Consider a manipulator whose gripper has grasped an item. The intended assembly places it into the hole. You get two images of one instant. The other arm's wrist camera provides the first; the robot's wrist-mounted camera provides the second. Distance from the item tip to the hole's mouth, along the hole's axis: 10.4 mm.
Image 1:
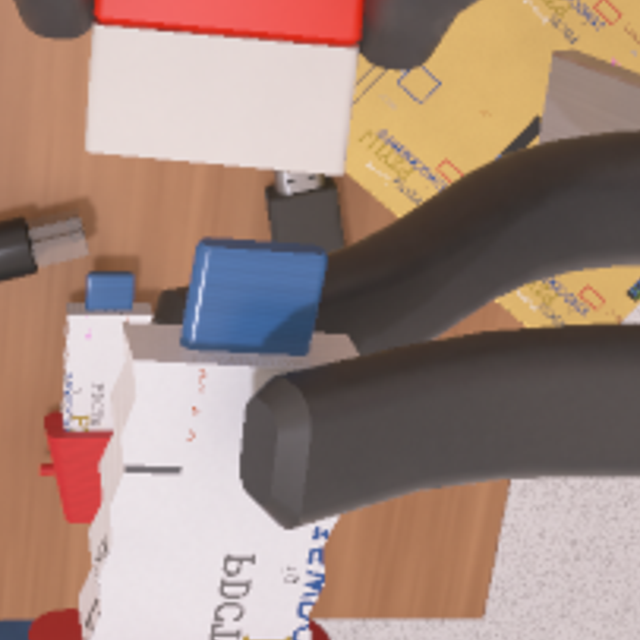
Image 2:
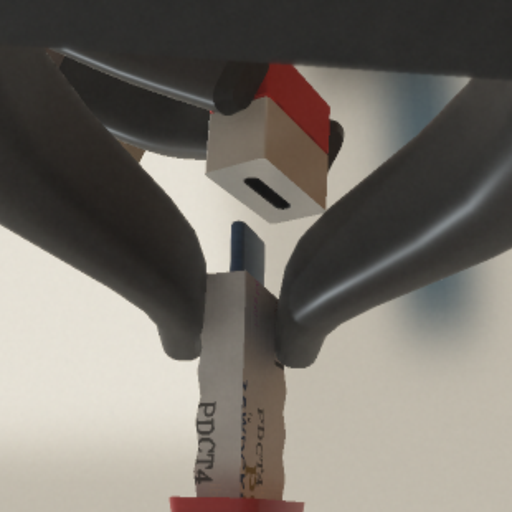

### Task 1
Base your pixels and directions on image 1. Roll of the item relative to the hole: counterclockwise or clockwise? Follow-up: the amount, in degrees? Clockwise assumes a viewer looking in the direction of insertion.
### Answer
Clockwise, 13°
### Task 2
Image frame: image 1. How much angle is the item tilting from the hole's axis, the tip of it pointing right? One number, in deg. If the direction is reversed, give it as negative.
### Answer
4
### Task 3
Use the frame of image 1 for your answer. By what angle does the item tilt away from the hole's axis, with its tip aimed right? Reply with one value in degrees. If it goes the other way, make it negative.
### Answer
4
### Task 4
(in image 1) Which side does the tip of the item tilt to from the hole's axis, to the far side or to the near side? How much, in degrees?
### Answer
0°
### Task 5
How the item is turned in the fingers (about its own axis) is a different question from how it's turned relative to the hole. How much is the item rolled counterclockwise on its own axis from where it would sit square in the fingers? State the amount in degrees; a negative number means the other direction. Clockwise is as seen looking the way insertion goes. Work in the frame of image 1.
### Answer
21
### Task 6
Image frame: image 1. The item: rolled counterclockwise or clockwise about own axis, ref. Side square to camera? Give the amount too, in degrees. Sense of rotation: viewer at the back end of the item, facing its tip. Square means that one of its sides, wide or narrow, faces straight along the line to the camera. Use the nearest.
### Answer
Clockwise, 18°
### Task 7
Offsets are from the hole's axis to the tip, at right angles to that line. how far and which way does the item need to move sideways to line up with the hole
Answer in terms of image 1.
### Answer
5.6 mm left
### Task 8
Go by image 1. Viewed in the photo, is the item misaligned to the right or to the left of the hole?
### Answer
Right
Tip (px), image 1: (263, 245)
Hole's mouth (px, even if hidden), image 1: (216, 140)
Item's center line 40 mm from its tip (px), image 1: (199, 592)
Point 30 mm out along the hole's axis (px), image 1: (190, 418)
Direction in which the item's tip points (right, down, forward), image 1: [0.16, -0.95, -0.29]
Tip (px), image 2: (248, 233)
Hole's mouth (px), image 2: (267, 193)
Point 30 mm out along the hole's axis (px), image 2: (258, 344)
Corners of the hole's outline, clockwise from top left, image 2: (242, 180), (255, 176), (291, 206), (279, 209)
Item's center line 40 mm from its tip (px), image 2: (243, 453)
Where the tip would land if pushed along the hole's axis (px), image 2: (252, 181)
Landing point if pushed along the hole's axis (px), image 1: (274, 145)
